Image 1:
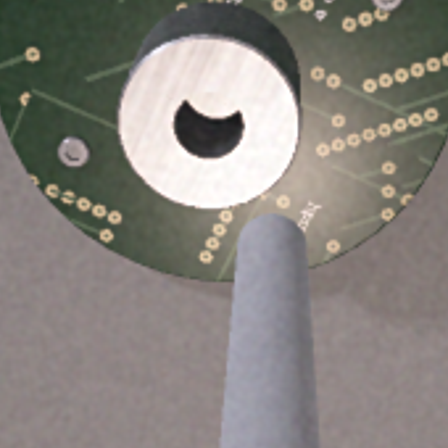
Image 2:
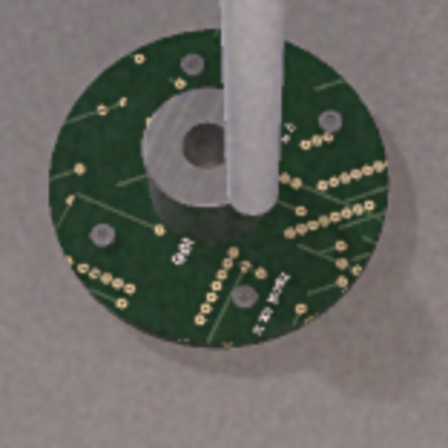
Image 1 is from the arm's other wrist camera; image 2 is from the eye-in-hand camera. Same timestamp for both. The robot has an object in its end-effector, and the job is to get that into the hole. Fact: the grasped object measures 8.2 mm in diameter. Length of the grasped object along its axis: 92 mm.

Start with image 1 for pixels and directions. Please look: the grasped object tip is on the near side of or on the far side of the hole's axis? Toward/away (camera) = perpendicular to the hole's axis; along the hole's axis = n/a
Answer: Far side
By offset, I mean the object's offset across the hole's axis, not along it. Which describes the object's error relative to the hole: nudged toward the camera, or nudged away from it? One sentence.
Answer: It's nudged away from the camera.
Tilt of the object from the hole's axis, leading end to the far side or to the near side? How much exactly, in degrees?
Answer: Far side, 5°
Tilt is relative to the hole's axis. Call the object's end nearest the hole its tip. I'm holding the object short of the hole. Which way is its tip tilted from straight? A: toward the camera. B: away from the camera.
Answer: B
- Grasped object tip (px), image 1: (272, 246)
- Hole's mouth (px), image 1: (208, 126)
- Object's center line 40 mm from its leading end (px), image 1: (270, 411)
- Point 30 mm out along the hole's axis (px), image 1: (188, 230)
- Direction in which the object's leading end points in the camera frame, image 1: [-0.01, -0.35, 0.94]
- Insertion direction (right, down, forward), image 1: [0.00, -0.42, 0.91]
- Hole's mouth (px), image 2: (207, 145)
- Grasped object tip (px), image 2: (252, 192)
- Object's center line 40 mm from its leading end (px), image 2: (252, 43)
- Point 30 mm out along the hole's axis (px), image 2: (197, 53)
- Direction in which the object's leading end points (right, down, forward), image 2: [0.00, 0.33, 0.94]
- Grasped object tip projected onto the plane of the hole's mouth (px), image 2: (253, 211)
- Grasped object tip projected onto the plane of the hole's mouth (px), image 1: (273, 219)
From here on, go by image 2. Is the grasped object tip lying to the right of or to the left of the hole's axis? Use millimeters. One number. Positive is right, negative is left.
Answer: 7.0
